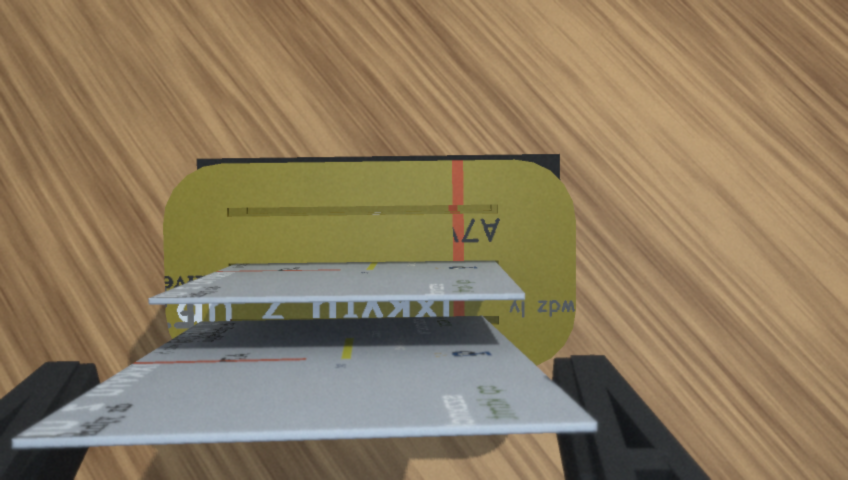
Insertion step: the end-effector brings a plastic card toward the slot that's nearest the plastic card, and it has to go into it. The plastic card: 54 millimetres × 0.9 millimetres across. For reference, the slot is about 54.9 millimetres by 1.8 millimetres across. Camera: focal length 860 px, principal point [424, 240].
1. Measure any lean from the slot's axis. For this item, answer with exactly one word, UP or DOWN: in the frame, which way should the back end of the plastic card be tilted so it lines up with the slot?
DOWN
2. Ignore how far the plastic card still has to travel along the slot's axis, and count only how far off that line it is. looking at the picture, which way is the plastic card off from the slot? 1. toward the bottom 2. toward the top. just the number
2
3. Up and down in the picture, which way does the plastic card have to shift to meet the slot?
Down
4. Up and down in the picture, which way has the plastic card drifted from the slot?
Up
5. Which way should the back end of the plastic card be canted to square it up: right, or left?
It should be canted left.
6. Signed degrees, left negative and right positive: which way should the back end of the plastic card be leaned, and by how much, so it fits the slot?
-3.6°
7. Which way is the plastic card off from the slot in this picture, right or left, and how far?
Left, 3.5 mm
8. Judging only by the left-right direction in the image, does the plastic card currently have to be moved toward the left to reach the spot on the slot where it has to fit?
No
